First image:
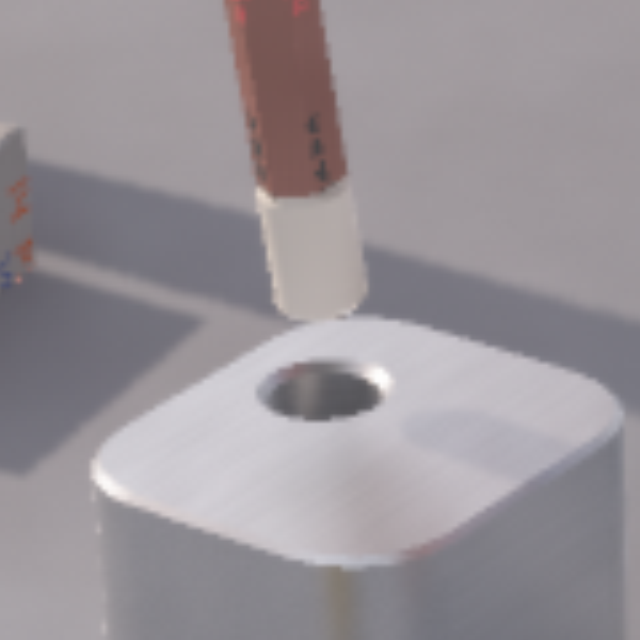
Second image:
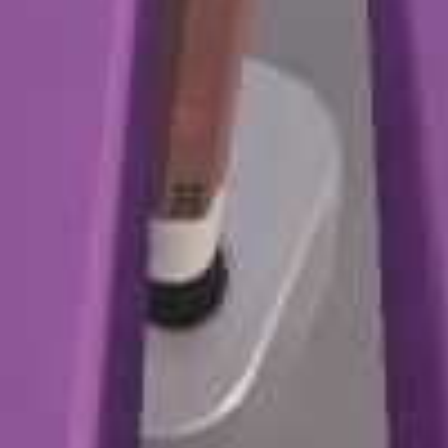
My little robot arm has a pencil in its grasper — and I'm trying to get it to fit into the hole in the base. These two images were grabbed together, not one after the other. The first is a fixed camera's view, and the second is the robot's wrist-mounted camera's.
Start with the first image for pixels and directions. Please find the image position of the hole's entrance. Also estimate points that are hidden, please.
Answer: (324, 389)
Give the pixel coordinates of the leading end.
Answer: (323, 304)
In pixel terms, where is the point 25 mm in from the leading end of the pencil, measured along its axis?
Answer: (284, 78)
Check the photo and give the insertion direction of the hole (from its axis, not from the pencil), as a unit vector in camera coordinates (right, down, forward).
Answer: [0.07, 0.83, 0.56]
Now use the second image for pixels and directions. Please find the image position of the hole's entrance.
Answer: (177, 273)
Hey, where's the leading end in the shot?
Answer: (172, 245)
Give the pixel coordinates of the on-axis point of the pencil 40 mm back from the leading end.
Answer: (196, 57)
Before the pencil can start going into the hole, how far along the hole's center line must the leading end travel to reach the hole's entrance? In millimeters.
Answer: 9 mm
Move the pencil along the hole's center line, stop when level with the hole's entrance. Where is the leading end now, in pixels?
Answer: (175, 278)
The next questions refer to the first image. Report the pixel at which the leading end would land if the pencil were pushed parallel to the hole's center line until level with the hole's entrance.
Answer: (327, 387)
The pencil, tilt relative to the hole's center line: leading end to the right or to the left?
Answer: Right
